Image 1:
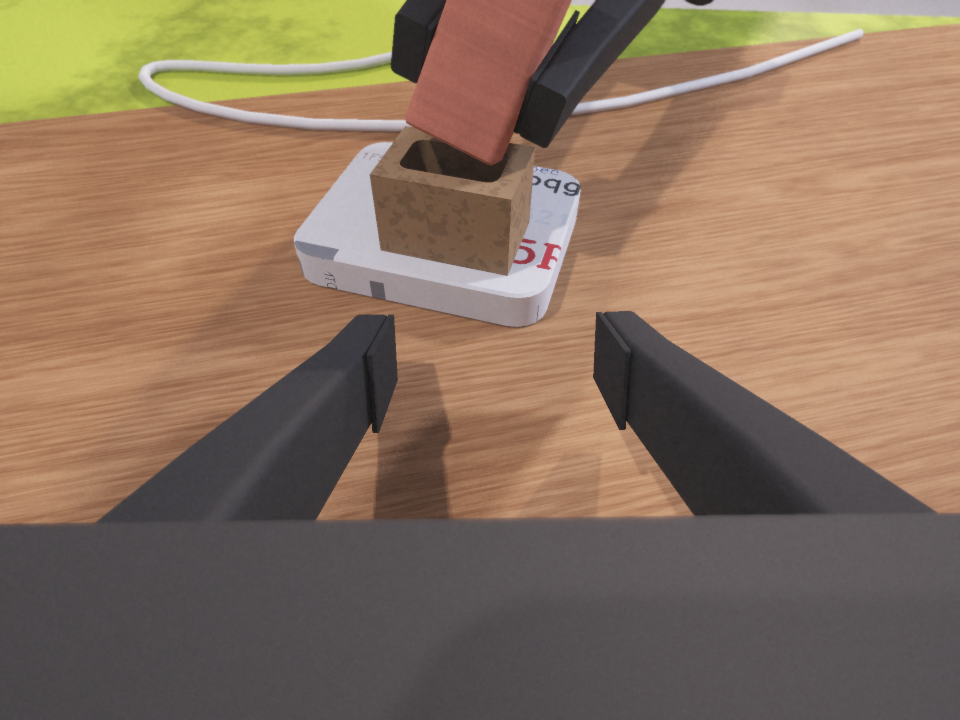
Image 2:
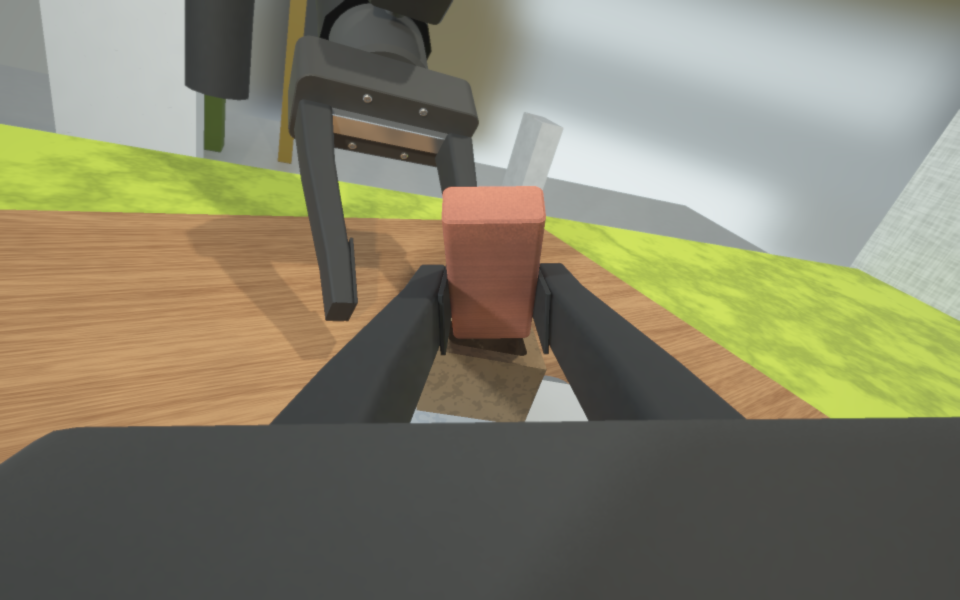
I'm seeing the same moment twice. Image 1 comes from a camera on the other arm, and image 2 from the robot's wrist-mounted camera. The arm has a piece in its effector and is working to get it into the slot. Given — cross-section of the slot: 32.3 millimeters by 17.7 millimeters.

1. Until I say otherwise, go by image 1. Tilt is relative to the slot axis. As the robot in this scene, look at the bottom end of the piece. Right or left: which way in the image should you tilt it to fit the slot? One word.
right
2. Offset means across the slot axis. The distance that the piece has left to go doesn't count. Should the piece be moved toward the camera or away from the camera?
away from the camera
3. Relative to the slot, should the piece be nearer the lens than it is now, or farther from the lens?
Farther
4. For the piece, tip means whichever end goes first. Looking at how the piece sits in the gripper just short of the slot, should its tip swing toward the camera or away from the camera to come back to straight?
Its tip should swing 18.7° away from the camera.
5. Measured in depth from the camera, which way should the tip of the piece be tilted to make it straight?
Away from the camera
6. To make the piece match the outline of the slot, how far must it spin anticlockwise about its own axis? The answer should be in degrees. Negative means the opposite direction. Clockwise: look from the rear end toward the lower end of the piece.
1.5
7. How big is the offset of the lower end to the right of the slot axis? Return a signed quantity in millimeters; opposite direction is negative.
0
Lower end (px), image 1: (453, 142)
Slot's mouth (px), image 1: (454, 160)
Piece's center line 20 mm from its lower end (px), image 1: (479, 76)
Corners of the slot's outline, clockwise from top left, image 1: (416, 138), (511, 153), (496, 184), (396, 166)
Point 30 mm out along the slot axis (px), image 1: (451, 63)
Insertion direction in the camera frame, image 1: [0.00, 0.66, 0.76]
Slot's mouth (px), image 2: (487, 337)
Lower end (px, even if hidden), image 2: (491, 322)
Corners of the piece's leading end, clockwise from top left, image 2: (456, 308), (526, 307), (528, 337), (455, 338)
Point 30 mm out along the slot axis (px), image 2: (509, 272)
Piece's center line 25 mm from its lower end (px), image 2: (492, 284)
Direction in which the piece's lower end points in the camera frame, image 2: [0.01, 0.59, 0.81]
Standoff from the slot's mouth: 7 mm
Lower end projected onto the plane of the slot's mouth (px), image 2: (486, 336)
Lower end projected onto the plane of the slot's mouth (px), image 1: (453, 161)
